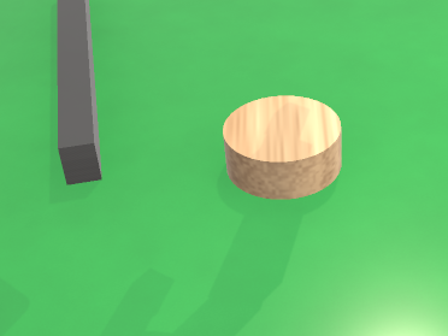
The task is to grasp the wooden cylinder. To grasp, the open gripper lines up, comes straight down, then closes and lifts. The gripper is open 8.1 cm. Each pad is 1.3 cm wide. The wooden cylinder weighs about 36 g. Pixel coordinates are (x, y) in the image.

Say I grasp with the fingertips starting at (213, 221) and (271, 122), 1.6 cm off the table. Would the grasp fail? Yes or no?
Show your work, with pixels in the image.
Way in: a finger hits the wooden cylinder at (279, 112).
Answer: Yes
